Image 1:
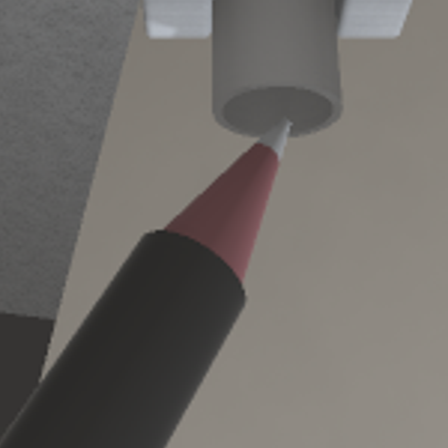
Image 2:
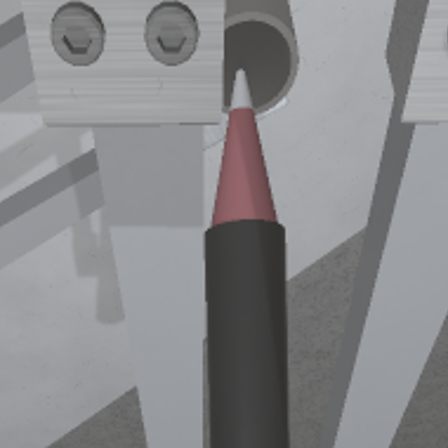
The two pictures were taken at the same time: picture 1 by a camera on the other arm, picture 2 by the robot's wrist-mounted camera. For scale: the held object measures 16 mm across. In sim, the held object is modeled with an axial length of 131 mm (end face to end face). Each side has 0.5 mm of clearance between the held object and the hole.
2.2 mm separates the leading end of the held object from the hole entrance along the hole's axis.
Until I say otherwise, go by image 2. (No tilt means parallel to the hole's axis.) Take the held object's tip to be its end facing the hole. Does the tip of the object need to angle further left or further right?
Further left
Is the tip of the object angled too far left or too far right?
Too far right
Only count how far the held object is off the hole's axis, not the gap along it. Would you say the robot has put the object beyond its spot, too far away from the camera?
No
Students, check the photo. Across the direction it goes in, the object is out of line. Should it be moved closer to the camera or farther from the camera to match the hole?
Farther
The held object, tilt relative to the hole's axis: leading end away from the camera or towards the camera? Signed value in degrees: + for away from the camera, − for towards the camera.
-32
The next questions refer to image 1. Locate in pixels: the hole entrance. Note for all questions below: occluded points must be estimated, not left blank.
(277, 111)
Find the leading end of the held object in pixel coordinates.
(286, 121)
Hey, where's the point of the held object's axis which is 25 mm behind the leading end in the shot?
(208, 246)
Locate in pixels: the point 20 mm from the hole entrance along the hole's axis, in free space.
(282, 239)
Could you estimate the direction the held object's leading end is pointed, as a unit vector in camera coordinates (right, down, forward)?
[0.47, -0.58, 0.67]
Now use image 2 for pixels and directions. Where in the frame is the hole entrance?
(247, 67)
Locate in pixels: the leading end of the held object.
(240, 72)
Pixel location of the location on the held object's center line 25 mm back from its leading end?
(243, 207)
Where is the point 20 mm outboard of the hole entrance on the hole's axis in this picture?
(256, 133)
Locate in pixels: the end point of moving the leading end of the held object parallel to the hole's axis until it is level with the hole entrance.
(239, 65)
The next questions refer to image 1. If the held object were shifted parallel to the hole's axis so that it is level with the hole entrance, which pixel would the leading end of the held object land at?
(285, 108)
